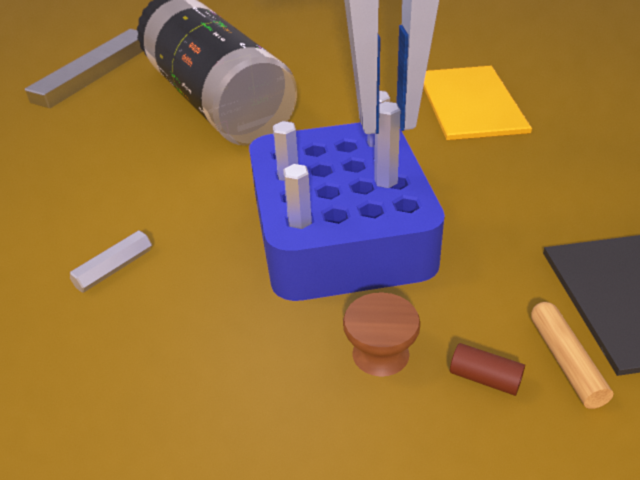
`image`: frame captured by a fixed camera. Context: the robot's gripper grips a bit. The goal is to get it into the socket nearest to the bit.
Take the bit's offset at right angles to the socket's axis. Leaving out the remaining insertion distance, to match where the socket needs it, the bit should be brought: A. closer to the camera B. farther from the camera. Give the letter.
B
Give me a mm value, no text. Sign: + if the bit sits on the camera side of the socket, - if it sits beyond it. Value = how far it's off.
1.2
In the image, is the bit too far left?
Yes
